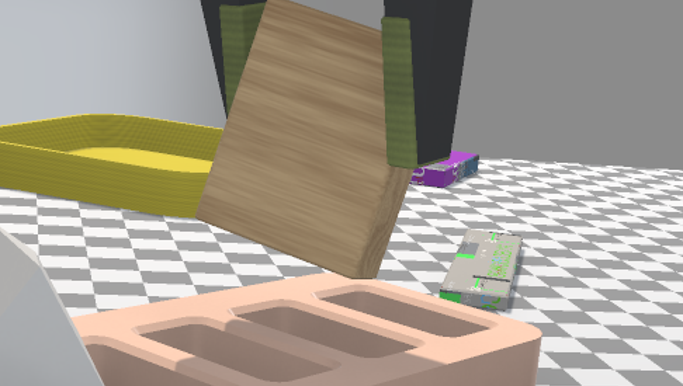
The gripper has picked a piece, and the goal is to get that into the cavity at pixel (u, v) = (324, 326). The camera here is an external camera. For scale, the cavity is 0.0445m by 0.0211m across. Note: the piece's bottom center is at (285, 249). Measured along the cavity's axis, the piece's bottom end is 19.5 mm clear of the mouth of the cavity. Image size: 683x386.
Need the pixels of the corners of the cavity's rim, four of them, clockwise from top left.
(227, 311), (286, 299), (425, 343), (368, 357)
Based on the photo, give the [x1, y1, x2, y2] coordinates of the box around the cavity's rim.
[227, 299, 425, 357]
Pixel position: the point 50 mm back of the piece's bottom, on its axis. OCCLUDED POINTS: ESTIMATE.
(355, 42)
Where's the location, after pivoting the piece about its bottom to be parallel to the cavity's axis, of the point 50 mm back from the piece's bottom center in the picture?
(304, 31)
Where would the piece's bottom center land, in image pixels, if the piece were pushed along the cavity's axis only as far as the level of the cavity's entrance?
(278, 329)
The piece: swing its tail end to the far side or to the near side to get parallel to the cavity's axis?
near side
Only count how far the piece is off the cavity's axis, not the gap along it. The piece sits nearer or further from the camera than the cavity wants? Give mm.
Nearer, 6.2 mm.
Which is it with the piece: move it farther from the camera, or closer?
Move it farther from the camera, 6.2 mm.
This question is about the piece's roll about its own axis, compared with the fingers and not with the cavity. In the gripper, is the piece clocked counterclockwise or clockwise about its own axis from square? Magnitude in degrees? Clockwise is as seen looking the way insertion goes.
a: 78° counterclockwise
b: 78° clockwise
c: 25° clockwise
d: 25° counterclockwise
d
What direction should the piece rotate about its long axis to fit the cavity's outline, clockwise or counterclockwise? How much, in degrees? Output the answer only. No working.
clockwise, 19°
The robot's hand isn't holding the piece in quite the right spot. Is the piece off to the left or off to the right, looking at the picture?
It's off to the left.
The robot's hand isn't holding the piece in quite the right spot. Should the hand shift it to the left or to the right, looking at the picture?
It should shift it to the right.
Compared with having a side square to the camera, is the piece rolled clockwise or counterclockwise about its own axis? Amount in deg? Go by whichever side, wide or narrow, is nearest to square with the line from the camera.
clockwise, 20°
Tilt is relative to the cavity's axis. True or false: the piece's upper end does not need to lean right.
true
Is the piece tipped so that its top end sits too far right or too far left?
right
